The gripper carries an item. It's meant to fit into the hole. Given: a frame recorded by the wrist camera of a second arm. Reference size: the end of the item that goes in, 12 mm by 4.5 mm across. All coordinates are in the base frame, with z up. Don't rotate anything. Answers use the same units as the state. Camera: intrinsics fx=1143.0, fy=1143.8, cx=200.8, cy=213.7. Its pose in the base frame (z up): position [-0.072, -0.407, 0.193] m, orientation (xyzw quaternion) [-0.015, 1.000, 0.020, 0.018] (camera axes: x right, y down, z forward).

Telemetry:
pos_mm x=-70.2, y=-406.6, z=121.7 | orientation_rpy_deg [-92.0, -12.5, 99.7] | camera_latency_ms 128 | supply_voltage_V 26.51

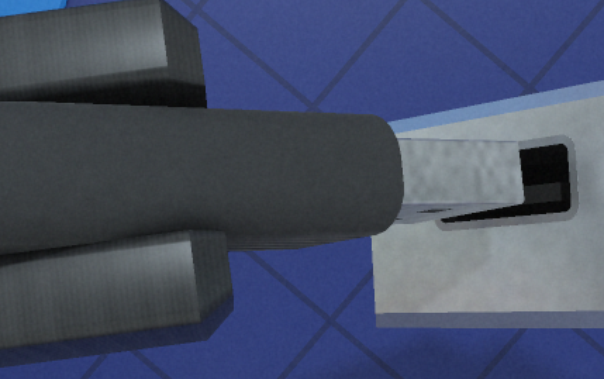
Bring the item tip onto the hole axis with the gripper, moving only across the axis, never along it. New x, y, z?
x=-70.2, y=-406.6, z=121.7
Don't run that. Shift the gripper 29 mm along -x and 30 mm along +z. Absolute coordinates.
x=-99.2, y=-406.6, z=151.7
